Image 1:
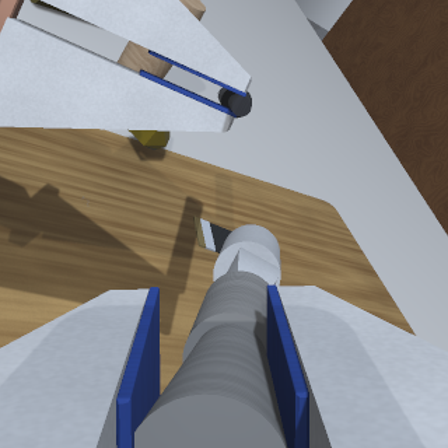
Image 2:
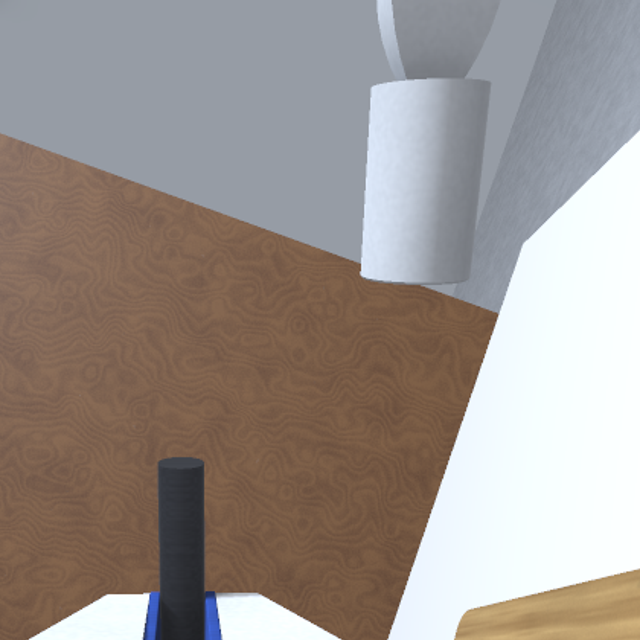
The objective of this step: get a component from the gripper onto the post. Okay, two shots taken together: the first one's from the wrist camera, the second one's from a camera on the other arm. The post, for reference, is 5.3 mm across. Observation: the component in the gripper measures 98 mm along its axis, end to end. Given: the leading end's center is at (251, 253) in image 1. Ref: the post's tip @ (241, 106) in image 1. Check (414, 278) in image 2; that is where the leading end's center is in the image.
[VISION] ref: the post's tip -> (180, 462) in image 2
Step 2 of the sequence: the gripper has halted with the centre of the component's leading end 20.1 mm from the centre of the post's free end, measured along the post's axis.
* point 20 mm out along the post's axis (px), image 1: (245, 110)
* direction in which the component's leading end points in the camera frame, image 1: [0.03, -0.01, 1.00]
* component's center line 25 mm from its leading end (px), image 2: (432, 58)
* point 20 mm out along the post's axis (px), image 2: (179, 279)
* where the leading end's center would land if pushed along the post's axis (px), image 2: (404, 431)
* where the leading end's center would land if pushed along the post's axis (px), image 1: (246, 233)
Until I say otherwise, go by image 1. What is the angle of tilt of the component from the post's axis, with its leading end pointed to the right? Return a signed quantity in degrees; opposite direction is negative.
6
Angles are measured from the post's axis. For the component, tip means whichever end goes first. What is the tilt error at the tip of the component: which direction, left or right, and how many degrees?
Right, 6°
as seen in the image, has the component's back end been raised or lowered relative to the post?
it's been raised.
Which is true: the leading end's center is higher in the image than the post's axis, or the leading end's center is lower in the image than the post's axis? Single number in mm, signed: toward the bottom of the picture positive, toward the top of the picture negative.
33.5
